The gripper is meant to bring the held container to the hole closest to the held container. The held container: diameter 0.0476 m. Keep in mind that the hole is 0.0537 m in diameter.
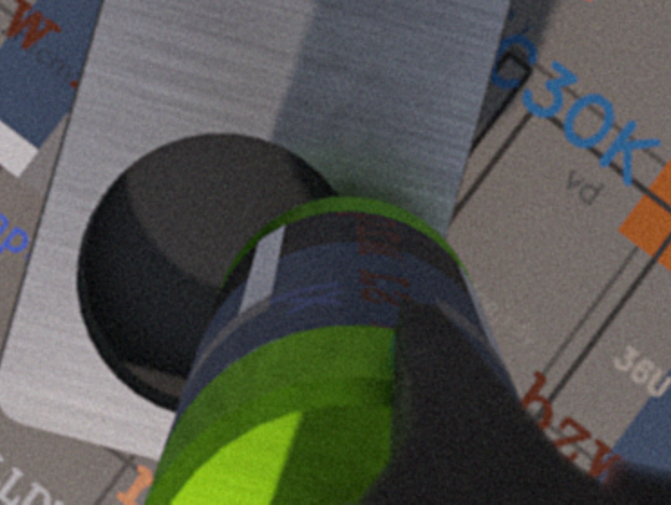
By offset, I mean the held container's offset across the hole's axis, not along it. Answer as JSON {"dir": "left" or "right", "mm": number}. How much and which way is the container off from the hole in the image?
{"dir": "right", "mm": 23.8}
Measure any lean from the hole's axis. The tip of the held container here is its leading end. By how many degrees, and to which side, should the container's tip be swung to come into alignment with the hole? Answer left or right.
2 degrees, left
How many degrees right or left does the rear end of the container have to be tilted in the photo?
2° right.
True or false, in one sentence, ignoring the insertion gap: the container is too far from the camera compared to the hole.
True, it is too far from the camera.
